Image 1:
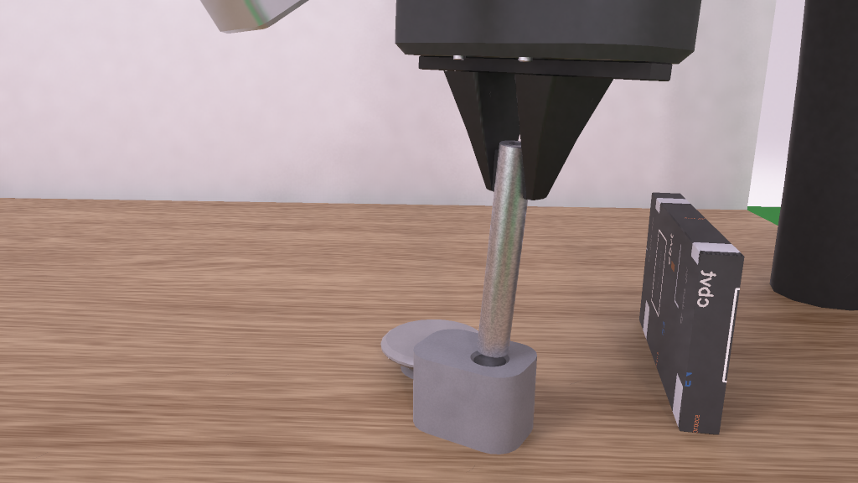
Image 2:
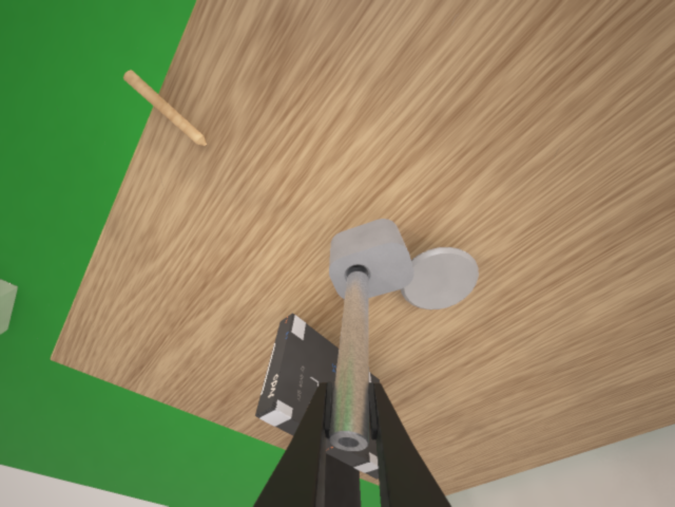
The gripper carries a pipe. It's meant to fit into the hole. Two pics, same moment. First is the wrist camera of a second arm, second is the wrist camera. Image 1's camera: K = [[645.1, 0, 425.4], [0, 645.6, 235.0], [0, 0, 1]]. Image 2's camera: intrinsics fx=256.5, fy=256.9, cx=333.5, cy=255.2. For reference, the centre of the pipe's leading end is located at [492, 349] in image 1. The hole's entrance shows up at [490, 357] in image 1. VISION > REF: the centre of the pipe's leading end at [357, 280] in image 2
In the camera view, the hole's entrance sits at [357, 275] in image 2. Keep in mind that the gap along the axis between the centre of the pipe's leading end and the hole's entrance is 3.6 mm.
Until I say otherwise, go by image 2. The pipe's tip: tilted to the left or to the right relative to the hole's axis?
right
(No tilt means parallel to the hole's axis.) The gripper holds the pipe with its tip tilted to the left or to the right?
The tip is tilted to the right.
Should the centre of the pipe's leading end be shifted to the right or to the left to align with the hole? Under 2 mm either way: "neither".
neither
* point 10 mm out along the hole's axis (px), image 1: [490, 337]
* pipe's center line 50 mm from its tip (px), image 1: [505, 245]
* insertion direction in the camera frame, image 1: [-0.01, 0.97, 0.26]
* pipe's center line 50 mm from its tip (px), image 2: [354, 341]
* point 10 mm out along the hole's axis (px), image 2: [358, 284]
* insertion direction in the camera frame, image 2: [0.02, -0.52, 0.85]
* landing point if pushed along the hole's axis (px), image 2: [357, 276]
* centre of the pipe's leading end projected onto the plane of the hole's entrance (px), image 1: [492, 356]
